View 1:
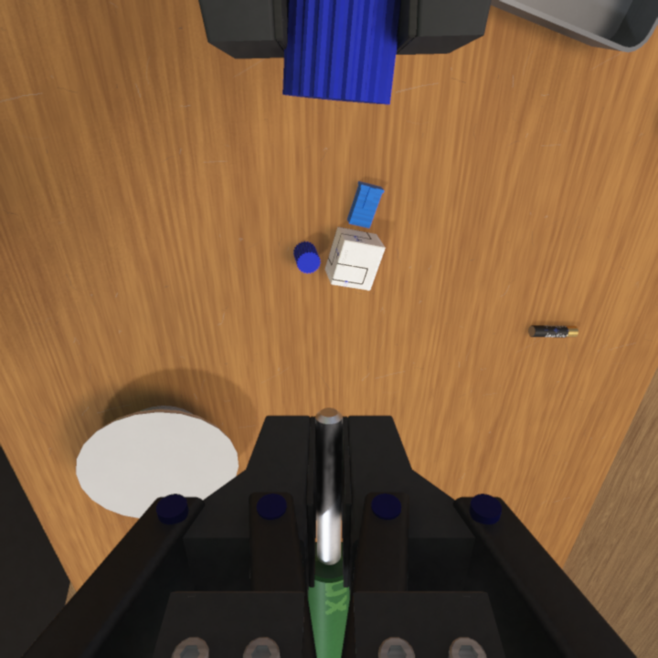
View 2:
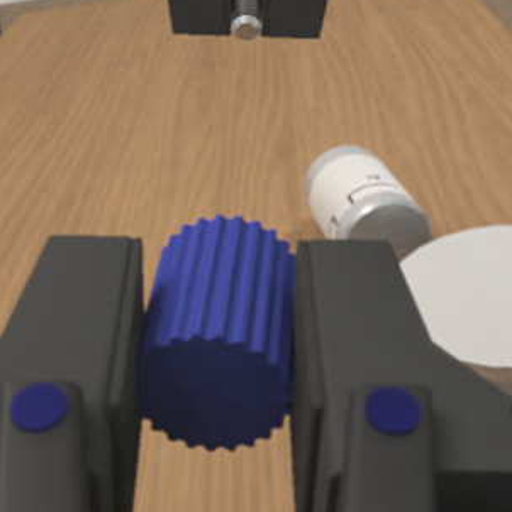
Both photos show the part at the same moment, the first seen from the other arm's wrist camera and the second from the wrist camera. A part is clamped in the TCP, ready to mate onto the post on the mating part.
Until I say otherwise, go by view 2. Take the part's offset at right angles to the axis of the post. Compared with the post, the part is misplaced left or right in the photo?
Left
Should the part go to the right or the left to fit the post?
It should go to the right.
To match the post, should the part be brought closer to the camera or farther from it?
Closer
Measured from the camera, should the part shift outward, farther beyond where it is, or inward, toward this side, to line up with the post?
Inward
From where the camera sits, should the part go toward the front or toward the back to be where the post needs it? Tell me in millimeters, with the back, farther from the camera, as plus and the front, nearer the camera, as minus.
-3.2 mm
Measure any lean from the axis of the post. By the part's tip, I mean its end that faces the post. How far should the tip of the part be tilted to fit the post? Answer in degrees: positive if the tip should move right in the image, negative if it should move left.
-5°
